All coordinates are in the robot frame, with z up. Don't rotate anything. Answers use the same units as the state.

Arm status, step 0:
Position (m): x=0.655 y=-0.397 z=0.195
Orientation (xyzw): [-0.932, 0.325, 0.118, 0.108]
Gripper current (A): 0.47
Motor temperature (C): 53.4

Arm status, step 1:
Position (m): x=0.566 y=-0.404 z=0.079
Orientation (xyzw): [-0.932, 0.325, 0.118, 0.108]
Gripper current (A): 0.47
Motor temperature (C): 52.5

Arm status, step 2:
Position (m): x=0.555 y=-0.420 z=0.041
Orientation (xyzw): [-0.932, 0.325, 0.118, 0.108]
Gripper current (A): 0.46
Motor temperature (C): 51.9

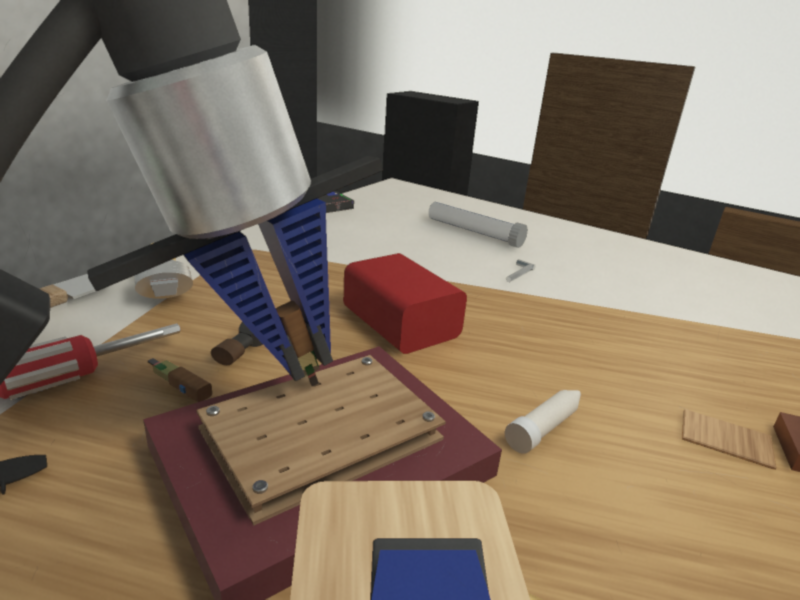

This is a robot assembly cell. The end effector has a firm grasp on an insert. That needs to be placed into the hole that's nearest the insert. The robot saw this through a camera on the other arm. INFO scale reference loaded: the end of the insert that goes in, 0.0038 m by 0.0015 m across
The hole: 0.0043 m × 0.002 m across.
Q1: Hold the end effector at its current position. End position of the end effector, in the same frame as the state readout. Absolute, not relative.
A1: x=0.555 y=-0.420 z=0.041
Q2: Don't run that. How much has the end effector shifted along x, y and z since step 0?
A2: x=-0.100 y=-0.023 z=-0.154
